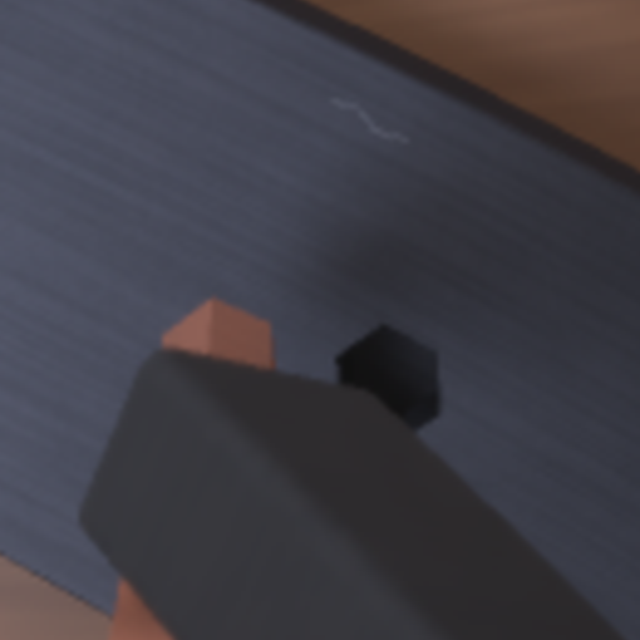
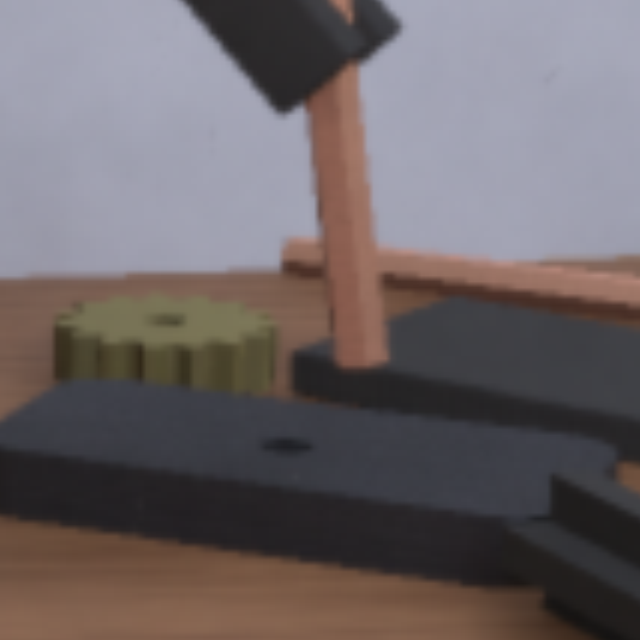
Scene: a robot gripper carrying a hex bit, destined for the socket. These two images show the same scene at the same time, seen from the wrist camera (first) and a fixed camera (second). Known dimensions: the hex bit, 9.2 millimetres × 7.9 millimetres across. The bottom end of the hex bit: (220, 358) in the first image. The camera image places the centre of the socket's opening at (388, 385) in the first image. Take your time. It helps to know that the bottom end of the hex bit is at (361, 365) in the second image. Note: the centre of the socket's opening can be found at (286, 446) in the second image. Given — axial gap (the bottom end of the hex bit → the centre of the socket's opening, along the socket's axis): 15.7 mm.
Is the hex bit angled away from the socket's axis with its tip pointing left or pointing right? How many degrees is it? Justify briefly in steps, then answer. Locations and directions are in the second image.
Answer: Tip at (361, 365)
30 mm back along its center line: (342, 188)
If it were straight, that would be at (370, 188)
The difference has a component of 28.0 px left
At about 6.32 px/mm, that's 28.0 / 6.32 = 4.4 mm
Its rear end leans asin(4.4 / 30) = 8° that way, so its tip points right
Answer: right, 8°
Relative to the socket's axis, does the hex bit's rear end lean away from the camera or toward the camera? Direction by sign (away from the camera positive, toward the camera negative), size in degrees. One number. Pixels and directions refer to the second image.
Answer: 2
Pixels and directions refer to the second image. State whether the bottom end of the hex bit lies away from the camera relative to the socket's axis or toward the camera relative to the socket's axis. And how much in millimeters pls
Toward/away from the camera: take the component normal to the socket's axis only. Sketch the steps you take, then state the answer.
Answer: The second image: tip at (361, 365), socket at (286, 446)
The first image: tip at (220, 358), socket at (388, 385)
Let g be the gap along the axis, d the offset away from the second image's camera, and s the offset to the right in the second image
s ≈ 11.5 mm
In the second image it looks 14.0 mm out along the axis: 0.96 g + 0.28 d = 14.0
In the first image it looks 3.2 mm out along the axis: 0.25 g + 0.94 d + 0.23 s = 3.2
Solving: g = 15.6 mm, d = -3.6 mm
Answer: toward, 3.6 mm
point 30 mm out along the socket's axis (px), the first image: (345, 494)
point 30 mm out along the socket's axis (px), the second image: (293, 274)
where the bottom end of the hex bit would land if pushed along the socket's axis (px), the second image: (356, 455)
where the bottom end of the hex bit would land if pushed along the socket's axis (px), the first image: (252, 313)
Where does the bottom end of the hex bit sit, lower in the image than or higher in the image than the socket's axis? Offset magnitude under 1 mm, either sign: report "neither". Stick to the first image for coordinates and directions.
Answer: higher
